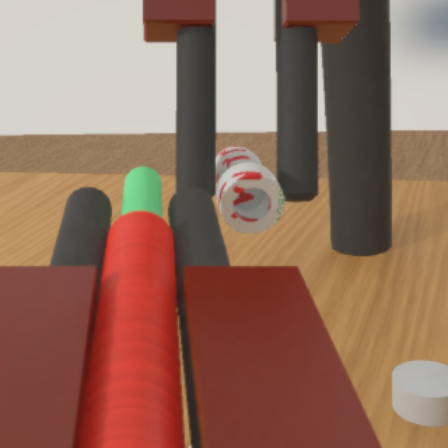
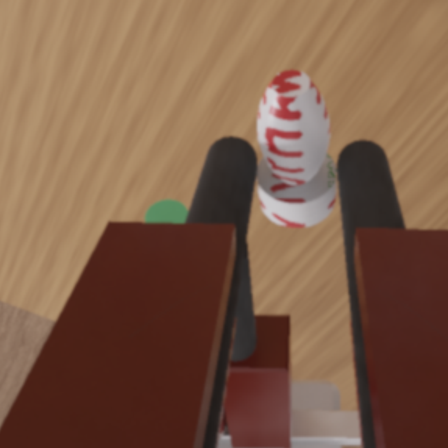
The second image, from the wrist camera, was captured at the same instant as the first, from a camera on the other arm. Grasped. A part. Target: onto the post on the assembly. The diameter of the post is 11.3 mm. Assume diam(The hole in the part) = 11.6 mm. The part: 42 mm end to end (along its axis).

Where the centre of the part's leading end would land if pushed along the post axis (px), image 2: (297, 198)
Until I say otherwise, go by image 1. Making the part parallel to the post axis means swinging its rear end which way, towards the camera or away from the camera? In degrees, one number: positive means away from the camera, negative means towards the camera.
2.1
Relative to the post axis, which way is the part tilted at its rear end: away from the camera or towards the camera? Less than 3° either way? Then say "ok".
ok
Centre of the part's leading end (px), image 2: (297, 197)
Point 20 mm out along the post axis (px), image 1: (144, 163)
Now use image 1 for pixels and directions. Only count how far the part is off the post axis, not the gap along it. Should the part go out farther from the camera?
No
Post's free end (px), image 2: (166, 216)
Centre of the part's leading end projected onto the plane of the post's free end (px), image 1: (252, 206)
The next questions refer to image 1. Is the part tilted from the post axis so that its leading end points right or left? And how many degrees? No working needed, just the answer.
2.8° right
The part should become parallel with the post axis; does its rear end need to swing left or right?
Right
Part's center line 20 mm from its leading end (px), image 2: (294, 147)
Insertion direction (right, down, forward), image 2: [-0.03, 0.64, 0.76]
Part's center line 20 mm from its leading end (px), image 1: (241, 181)
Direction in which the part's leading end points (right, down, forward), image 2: [0.03, 0.62, 0.78]
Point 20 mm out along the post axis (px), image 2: (157, 165)
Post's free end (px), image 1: (143, 184)
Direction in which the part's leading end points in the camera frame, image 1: [0.03, 0.41, -0.91]
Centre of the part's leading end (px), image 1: (252, 205)
